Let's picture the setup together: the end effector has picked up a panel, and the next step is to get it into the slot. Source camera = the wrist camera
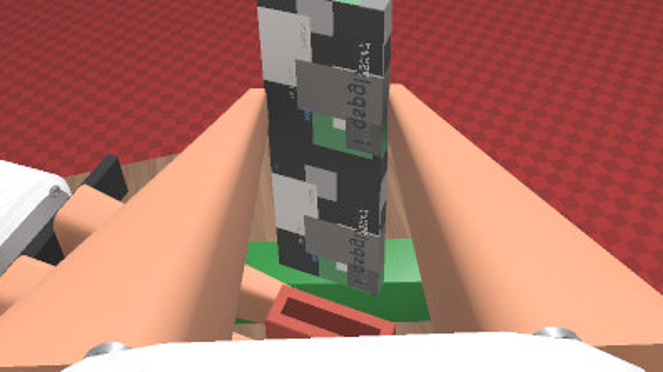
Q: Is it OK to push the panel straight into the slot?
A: Yes. It's lined up and straight, so slide it straight in.
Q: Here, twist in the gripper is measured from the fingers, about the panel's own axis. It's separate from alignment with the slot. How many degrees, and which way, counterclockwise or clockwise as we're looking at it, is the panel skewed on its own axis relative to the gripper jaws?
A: 23 degrees clockwise
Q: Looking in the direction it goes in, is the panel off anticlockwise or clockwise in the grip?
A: clockwise
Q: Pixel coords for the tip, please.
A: (331,272)
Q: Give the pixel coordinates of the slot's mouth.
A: (330,321)
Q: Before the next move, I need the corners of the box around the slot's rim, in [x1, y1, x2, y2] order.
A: [280, 296, 381, 347]
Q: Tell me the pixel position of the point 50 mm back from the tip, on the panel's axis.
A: (327,143)
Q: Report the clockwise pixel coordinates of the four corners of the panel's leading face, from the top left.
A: (287,249), (384,280), (377,296), (279,264)
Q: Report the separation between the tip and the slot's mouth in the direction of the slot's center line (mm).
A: 23.8 mm
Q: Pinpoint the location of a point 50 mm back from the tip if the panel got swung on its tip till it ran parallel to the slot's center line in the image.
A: (331,147)
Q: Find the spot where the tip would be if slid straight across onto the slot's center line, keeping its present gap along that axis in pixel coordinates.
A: (330,272)
